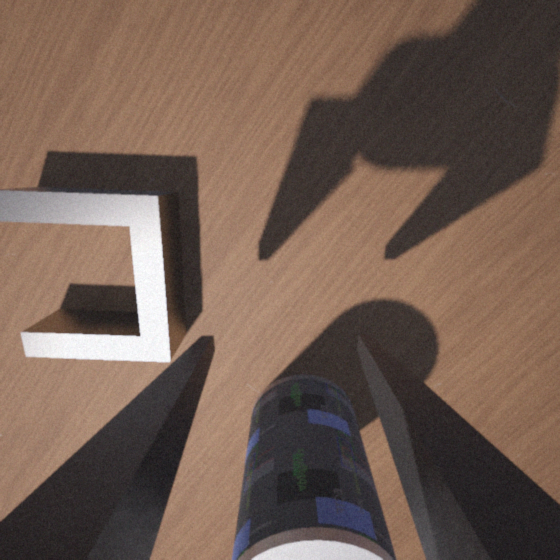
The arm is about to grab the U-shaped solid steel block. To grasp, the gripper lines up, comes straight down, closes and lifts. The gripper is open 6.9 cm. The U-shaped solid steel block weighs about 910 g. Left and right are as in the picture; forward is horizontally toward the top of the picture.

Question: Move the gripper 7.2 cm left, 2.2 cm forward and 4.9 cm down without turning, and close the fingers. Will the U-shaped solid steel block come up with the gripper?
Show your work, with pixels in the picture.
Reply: Open fingertips: (109, 270) and (223, 269)
Their height above the table: 0.8 cm
Way in: clear.
The fingers overlap it by 2.6 cm from their tips.
Width at the pads: 1.5 cm
Once gripped, the pads press on it head-on.
Weight: about 910 g
Center of mass: (118, 273), 2.5 cm horizontally from the middle of where it's gripped
The pads can hold that.
Answer: Yes.

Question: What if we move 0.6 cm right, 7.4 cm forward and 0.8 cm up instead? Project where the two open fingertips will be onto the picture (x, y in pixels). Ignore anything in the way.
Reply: (214, 184) and (390, 182)
